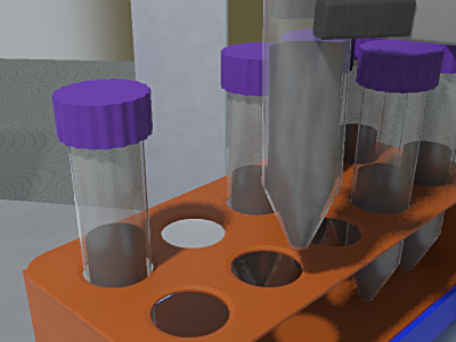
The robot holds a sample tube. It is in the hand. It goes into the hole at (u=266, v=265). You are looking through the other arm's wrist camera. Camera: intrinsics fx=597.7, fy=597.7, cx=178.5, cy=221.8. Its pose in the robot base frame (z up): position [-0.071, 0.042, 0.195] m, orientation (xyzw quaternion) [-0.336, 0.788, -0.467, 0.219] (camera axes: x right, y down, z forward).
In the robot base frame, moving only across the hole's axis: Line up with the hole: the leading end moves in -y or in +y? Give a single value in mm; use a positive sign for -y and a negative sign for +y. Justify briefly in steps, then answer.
Move right ≈ -11.0 mm, along [-0.80, -0.60, 0.00]
Move away from the camera ≈ 9.3 mm, along [0.60, -0.80, 0.00]
y: -11.0 × -0.6 + 9.3 × -0.8 = -0.8 mm
Final answer: 0.8
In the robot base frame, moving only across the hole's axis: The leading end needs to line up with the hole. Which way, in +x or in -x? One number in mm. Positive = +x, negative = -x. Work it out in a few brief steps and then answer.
Move right ≈ -11.0 mm, along [-0.80, -0.60, 0.00]
Move away from the camera ≈ 9.3 mm, along [0.60, -0.80, 0.00]
x: -11.0 × -0.8 + 9.3 × 0.6 = 14.4 mm
Final answer: 14.4
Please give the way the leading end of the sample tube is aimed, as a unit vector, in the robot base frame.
[-0.05, 0.02, -1.00]
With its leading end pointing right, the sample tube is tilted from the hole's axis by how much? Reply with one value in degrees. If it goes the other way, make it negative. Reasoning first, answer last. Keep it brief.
Leading end at (298, 245)
50 mm back along its center line: (304, 100)
If it were straight, that would be at (309, 102)
The difference has a component of 4.8 px left
At about 3.34 px/mm, that's 4.8 / 3.34 = 1.4 mm
Its upper end leans asin(1.4 / 50) = 2° that way, so its leading end points right
Final answer: 2
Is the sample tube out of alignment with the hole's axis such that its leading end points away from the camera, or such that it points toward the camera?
toward
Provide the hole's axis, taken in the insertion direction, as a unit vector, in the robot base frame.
[0.00, 0.00, -1.00]
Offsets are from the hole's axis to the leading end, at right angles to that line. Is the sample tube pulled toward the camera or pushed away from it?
pulled
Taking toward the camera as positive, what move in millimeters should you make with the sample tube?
-9.3 mm
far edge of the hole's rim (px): (268, 247)
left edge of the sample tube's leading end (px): (289, 245)
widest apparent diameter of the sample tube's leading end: 19 px
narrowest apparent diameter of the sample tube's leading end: 8 px
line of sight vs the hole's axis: 58 degrees
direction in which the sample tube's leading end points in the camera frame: [0.05, 0.91, 0.42]
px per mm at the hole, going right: 2.7
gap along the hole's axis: 14.7 mm
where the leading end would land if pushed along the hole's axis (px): (296, 281)
